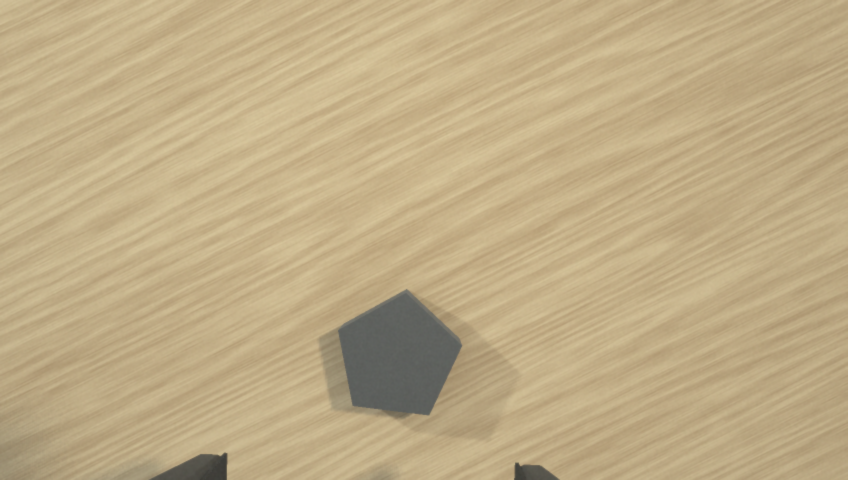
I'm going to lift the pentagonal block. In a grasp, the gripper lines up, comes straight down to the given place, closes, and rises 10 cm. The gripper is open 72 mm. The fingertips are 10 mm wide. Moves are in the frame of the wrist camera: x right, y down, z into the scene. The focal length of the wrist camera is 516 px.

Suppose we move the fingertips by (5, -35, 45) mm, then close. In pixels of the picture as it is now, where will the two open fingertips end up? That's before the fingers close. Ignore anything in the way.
(291, 307) and (504, 314)

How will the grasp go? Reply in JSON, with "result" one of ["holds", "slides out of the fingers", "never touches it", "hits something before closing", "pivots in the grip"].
{"result": "slides out of the fingers"}

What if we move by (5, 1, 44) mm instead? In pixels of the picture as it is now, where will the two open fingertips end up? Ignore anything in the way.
(292, 417) and (506, 424)

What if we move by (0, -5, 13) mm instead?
(244, 434) and (506, 443)

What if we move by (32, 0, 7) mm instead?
(359, 462) and (632, 471)
